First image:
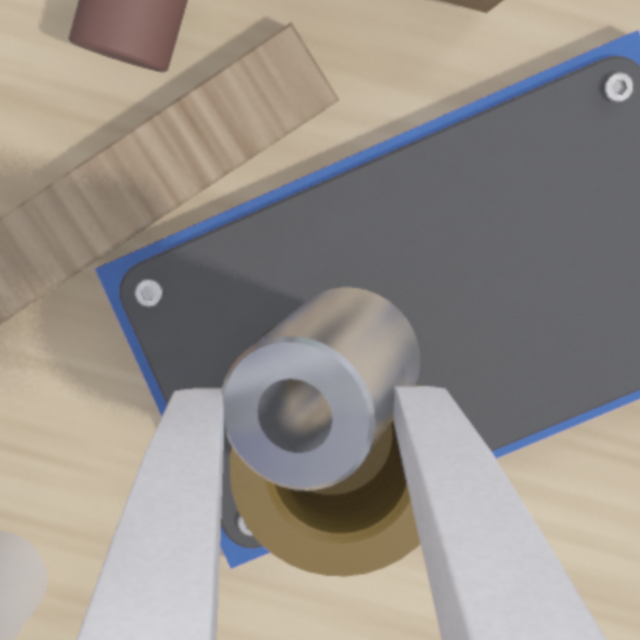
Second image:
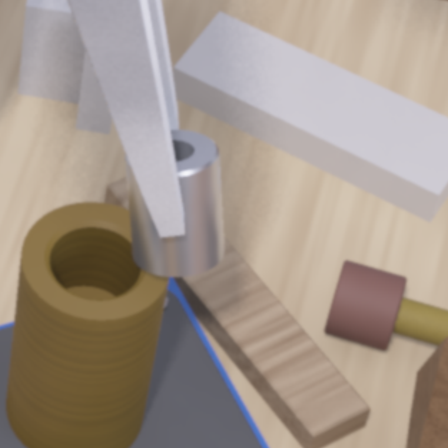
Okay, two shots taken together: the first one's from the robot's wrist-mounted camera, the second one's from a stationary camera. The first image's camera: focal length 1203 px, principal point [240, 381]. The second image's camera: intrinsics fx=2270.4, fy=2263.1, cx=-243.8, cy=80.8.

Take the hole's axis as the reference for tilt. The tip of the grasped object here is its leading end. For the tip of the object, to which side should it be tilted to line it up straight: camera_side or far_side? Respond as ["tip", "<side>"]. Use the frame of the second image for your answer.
["tip", "far_side"]
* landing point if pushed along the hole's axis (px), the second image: [175, 266]
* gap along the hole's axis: 4.7 mm
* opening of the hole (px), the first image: [341, 469]
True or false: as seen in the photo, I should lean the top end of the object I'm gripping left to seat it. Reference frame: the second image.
False
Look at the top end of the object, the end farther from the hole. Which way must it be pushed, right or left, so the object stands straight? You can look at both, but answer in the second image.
Right
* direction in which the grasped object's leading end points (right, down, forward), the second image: [0.14, 0.88, 0.45]
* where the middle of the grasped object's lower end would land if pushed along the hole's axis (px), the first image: [347, 351]
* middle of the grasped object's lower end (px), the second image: [178, 252]
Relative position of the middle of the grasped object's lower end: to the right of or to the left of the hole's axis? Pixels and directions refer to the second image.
right
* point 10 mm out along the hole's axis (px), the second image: [100, 229]
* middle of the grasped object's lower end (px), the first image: [350, 356]
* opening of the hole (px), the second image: [95, 259]
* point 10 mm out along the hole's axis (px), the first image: [347, 488]
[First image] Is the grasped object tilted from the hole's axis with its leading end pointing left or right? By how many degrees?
right, 20°
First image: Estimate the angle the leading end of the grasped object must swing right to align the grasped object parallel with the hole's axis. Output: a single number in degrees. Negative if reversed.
-20
